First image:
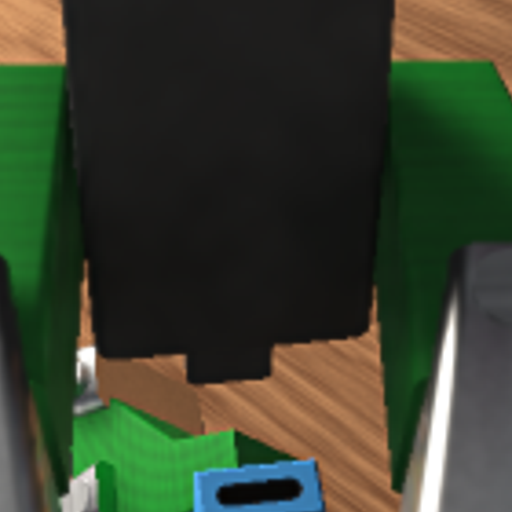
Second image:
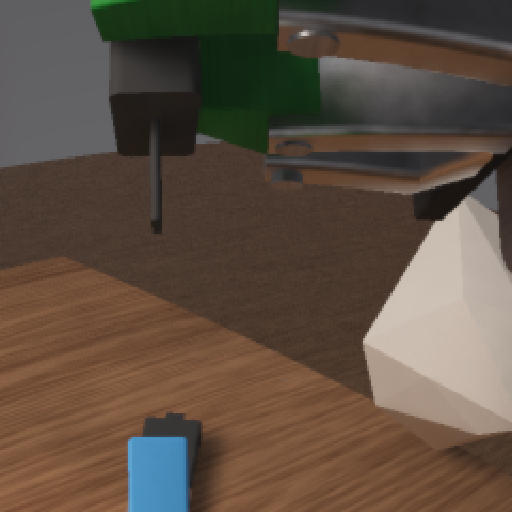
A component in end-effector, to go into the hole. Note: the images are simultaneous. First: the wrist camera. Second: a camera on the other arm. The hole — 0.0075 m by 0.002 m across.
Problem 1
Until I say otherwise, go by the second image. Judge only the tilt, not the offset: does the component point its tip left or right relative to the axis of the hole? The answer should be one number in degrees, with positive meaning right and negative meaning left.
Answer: 0

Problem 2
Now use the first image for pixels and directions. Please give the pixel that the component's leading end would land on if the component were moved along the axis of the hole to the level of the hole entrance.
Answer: (225, 498)

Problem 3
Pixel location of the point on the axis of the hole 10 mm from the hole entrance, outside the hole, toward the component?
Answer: (264, 439)

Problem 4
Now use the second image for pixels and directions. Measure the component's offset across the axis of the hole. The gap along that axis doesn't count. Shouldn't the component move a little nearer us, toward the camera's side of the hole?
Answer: No

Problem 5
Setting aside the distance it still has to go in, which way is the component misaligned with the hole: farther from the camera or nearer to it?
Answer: Nearer

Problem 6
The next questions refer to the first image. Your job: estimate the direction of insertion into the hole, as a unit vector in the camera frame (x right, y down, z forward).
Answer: [-0.01, 0.67, 0.74]

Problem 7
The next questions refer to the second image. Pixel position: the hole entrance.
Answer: (157, 436)

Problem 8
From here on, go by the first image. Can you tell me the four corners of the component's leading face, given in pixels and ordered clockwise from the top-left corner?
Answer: (186, 374), (270, 367), (272, 378), (187, 386)

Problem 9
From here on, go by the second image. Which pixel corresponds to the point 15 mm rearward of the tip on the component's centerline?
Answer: (155, 91)

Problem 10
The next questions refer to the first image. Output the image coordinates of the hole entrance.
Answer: (259, 492)

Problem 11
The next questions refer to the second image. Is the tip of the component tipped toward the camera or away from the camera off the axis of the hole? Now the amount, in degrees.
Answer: Away, 1°

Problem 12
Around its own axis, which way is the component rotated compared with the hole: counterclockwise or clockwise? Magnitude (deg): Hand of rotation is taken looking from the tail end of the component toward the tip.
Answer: Clockwise, 1°

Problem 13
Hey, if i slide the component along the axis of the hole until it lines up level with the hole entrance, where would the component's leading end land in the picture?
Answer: (159, 436)

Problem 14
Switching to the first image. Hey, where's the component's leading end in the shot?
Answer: (229, 376)

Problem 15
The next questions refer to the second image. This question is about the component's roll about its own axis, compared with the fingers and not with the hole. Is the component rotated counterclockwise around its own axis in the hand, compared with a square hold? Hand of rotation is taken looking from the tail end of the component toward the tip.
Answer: Yes

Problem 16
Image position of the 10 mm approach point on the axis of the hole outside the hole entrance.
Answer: (155, 340)

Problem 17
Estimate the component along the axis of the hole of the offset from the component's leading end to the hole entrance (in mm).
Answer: 21.3 mm

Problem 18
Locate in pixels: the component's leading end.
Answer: (156, 226)

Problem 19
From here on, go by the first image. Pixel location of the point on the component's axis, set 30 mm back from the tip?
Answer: (226, 114)

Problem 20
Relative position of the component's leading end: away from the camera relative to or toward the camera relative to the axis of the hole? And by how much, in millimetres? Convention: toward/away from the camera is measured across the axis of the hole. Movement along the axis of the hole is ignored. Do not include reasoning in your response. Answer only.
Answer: Toward, 0.8 mm

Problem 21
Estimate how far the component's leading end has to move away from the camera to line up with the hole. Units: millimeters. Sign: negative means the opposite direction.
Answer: 0.8
